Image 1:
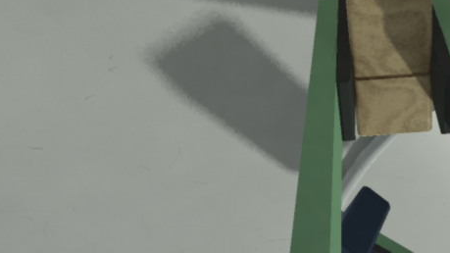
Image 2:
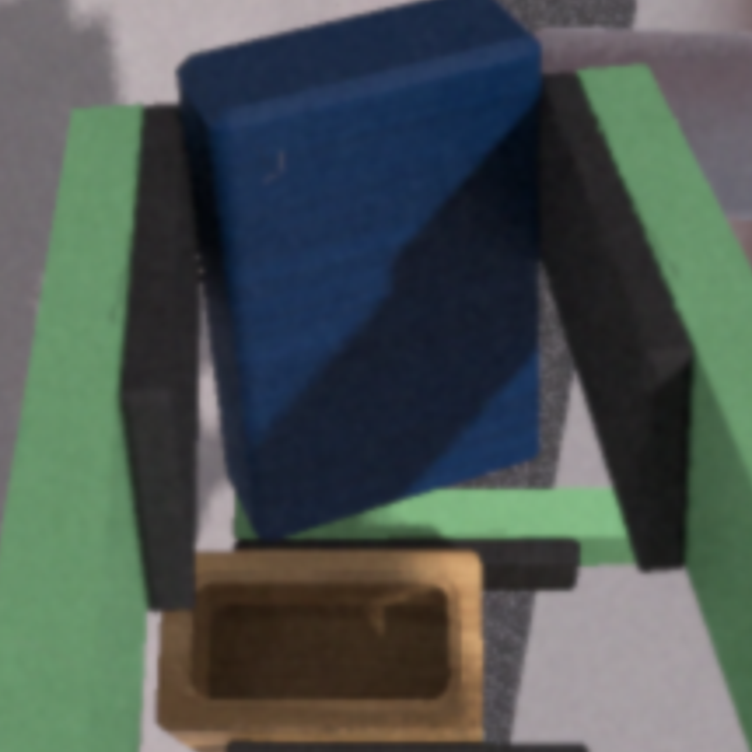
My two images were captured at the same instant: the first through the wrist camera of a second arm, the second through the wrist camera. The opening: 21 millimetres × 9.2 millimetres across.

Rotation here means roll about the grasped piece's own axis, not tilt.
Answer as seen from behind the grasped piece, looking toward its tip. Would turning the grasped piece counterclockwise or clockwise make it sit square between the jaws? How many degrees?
17° clockwise

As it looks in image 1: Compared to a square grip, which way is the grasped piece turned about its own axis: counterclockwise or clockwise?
clockwise

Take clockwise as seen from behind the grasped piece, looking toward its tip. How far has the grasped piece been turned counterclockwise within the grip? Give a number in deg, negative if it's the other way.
17
